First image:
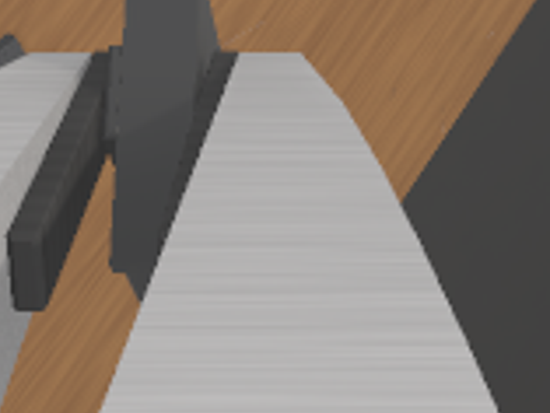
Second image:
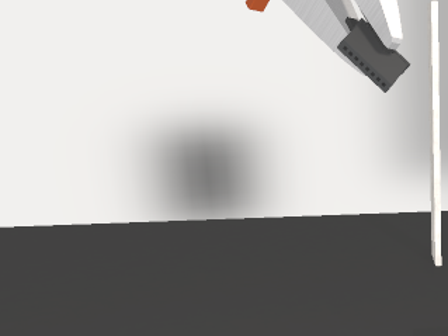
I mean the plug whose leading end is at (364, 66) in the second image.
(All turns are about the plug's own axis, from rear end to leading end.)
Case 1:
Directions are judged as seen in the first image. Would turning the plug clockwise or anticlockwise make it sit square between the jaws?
Clockwise
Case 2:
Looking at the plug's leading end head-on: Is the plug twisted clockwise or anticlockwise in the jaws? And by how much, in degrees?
3° clockwise
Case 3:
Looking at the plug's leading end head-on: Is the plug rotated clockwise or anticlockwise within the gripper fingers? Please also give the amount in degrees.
3° clockwise
